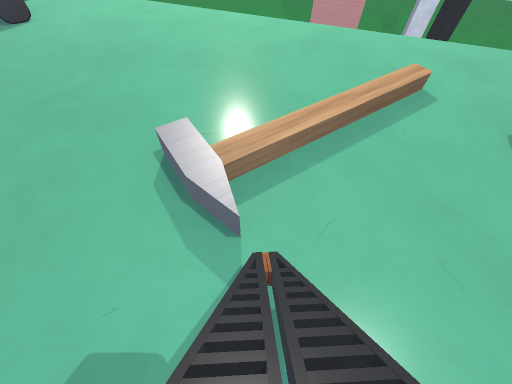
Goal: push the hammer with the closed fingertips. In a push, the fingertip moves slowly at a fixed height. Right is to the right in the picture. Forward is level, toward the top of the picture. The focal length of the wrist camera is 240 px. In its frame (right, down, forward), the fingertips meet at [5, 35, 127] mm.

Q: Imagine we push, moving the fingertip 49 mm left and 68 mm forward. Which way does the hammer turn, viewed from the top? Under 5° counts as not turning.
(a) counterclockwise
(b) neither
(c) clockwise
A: c

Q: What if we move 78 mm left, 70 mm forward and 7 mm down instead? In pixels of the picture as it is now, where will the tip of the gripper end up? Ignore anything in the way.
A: [154, 169]

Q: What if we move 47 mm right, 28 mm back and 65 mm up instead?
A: [468, 266]

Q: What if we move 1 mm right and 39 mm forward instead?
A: [265, 199]

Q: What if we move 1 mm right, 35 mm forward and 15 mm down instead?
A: [263, 217]
